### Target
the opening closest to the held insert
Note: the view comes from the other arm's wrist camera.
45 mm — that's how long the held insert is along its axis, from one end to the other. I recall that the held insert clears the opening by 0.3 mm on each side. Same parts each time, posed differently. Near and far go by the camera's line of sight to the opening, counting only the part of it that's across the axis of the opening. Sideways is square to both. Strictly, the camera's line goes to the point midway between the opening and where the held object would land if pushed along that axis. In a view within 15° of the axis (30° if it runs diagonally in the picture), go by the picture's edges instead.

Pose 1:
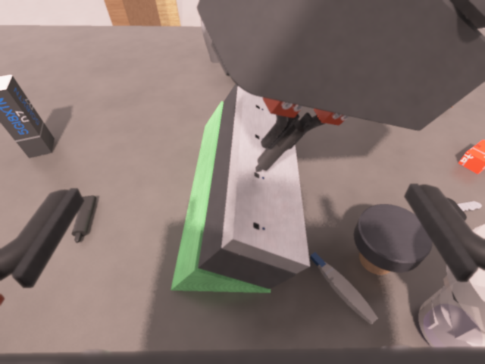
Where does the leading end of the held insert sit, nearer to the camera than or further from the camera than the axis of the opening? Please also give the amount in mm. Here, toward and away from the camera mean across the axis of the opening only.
3.2 mm further

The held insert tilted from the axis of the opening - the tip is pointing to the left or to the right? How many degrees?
2° right

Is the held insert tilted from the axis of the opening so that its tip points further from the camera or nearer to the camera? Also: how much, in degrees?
1° further

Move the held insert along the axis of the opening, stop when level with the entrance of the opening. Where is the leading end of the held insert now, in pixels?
(256, 171)

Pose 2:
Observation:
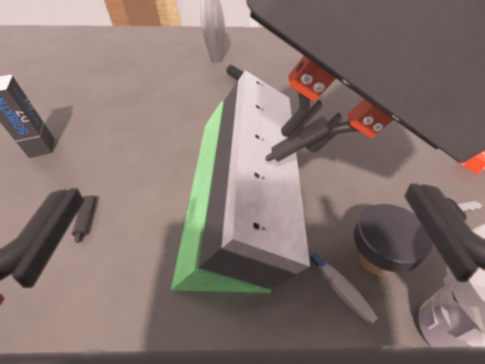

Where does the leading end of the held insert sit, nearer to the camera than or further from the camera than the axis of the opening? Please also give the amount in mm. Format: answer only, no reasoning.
4.7 mm further

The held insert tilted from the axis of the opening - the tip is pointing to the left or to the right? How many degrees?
14° left

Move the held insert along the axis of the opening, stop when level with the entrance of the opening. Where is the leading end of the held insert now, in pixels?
(256, 169)

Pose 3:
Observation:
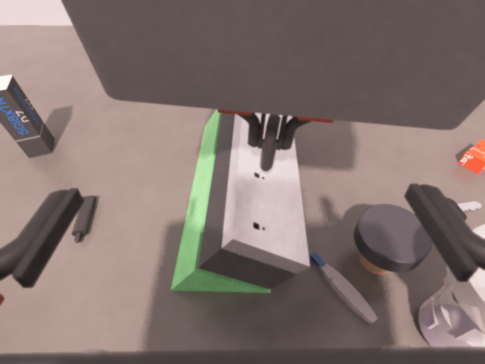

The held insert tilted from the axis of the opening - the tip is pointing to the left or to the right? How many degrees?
19° right

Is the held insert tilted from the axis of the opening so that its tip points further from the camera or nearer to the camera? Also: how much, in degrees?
26° further

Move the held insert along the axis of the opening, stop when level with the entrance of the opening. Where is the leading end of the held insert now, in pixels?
(259, 176)

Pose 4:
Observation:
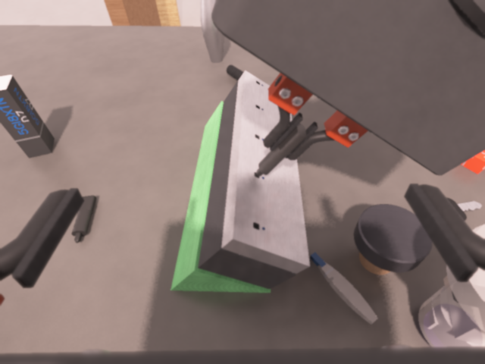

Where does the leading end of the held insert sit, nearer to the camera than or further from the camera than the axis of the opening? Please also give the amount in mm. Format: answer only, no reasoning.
0.0 mm

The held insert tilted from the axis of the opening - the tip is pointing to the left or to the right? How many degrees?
0°

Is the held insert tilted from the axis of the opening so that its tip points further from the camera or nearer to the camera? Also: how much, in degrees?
0°

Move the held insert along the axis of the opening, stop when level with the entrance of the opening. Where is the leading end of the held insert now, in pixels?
(256, 175)

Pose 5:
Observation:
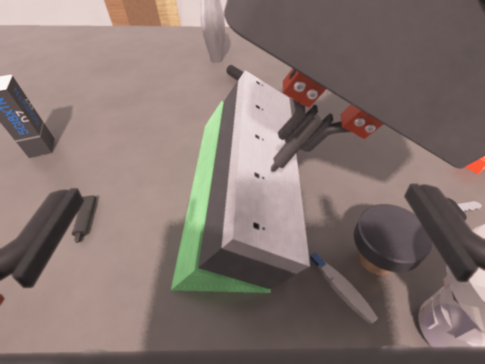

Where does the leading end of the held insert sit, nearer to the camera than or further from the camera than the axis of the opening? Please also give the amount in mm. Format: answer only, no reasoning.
2.9 mm further

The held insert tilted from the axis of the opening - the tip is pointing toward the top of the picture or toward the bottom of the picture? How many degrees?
5° down

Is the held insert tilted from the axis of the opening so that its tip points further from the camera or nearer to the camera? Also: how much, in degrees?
8° nearer

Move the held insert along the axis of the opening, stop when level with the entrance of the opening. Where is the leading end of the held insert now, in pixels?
(263, 178)
